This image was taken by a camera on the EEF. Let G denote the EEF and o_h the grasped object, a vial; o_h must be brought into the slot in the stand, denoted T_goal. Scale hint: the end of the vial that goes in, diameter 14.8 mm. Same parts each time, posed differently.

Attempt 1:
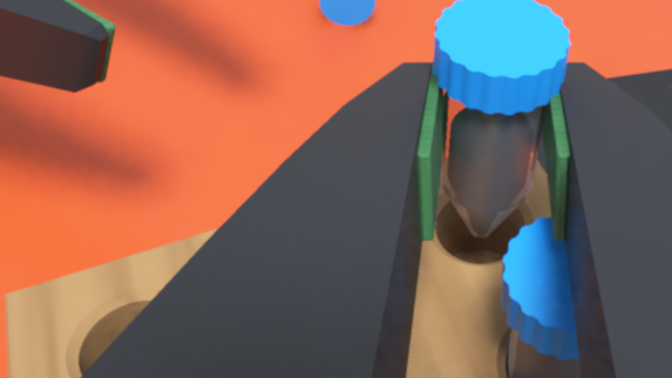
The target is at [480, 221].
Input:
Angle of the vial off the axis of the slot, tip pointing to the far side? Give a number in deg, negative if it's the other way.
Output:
-1.2
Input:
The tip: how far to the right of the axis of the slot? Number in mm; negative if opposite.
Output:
0
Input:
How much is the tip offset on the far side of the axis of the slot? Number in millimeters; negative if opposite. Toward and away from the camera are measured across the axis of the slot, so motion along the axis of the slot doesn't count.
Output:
-2
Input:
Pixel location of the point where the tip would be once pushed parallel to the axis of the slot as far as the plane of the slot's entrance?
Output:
[480, 231]
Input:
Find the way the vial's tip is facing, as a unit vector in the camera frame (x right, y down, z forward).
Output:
[-0.08, 0.75, 0.66]

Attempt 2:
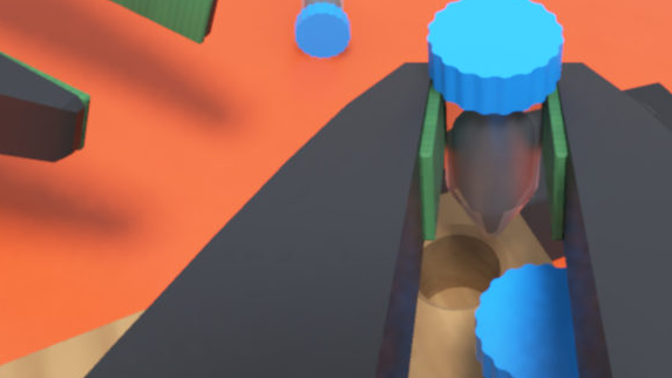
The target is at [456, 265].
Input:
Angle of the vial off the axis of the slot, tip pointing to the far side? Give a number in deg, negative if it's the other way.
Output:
-1.0
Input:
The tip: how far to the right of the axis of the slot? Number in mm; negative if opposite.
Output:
6
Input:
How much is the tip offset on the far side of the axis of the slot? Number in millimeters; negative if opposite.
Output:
0
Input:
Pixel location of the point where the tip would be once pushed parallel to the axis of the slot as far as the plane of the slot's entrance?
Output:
[490, 263]
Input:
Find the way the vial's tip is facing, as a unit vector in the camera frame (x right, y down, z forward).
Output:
[-0.02, 0.75, 0.67]

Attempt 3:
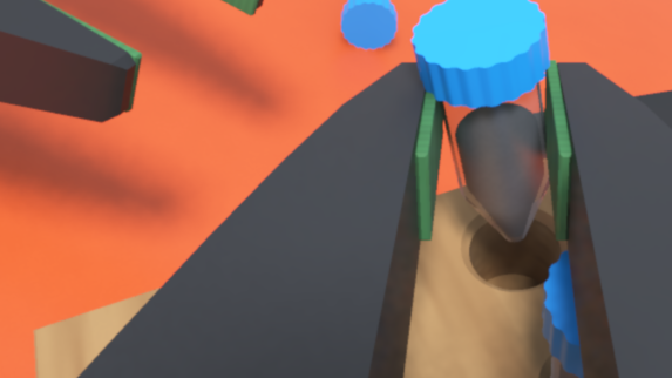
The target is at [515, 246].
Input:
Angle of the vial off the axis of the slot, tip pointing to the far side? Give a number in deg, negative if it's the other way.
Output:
-2.4
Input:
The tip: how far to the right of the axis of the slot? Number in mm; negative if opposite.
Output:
0
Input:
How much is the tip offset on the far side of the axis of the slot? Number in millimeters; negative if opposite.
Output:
2
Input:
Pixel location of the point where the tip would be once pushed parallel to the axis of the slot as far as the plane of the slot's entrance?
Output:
[515, 238]
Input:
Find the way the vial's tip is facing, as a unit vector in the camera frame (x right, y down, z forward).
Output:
[0.14, 0.78, 0.62]

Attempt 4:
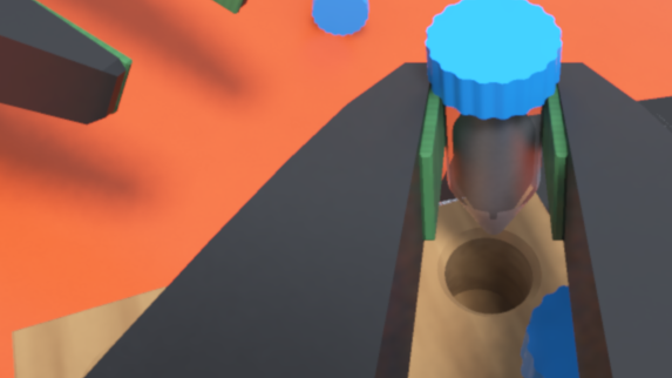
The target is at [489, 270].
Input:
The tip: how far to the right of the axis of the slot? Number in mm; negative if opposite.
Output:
-1
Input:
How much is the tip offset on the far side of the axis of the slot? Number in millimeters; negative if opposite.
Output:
4
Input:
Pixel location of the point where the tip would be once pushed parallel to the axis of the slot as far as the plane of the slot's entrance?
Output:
[489, 252]
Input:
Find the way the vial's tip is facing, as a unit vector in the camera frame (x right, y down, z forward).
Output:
[0.00, 0.72, 0.69]

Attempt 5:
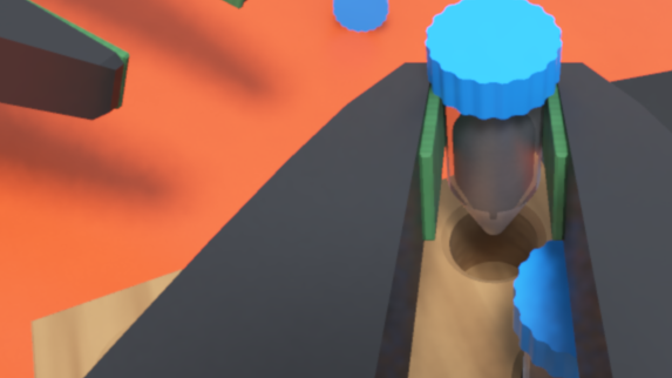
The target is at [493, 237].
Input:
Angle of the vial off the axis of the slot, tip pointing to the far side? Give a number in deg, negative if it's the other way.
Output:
0.0
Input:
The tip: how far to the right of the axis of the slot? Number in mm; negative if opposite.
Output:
0
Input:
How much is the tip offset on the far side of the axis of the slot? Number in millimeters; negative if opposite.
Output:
0
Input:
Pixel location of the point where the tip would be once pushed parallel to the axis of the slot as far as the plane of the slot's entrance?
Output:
[493, 237]
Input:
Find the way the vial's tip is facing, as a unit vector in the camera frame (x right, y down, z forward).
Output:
[0.00, 0.72, 0.69]

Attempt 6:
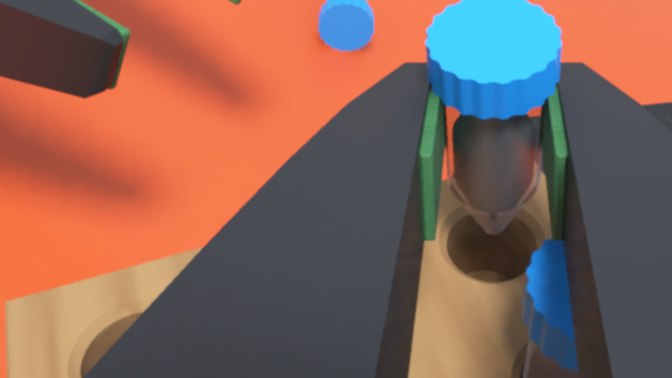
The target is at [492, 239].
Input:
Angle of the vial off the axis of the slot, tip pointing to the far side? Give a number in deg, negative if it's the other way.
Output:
4.2
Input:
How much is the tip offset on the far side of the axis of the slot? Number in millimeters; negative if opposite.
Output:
2
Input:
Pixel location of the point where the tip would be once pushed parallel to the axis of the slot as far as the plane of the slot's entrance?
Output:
[493, 231]
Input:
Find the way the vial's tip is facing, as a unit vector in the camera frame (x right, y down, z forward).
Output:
[0.00, 0.72, 0.69]

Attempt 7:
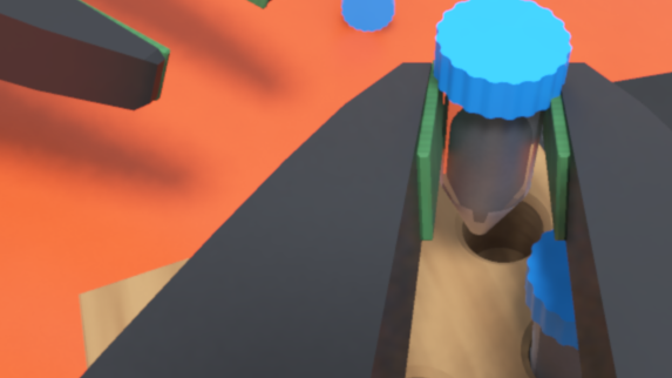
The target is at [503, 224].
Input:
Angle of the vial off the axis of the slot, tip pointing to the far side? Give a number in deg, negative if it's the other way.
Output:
-0.2
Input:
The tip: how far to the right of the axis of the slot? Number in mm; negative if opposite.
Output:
-4
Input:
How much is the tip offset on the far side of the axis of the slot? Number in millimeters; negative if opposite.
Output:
-10
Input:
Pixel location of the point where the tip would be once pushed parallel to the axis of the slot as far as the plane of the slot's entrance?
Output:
[478, 266]
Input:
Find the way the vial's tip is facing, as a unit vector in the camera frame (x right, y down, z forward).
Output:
[-0.09, 0.72, 0.69]

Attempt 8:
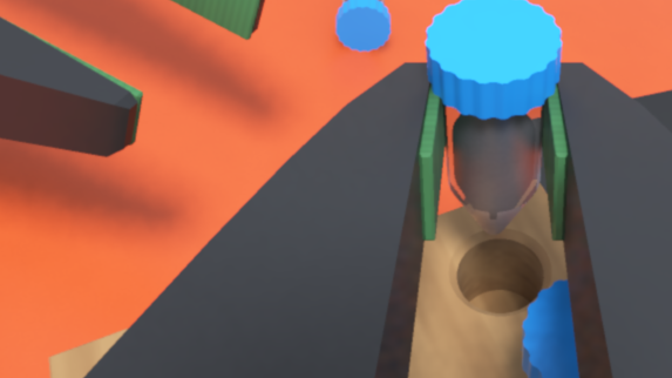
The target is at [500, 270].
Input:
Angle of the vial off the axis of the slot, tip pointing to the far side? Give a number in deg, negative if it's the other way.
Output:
0.0
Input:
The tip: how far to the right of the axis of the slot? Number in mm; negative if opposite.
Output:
-1
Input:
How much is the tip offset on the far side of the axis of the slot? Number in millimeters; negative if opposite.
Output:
2
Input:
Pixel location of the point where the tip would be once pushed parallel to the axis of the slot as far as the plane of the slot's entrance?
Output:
[493, 260]
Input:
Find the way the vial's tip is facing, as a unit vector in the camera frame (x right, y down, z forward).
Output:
[0.00, 0.72, 0.69]
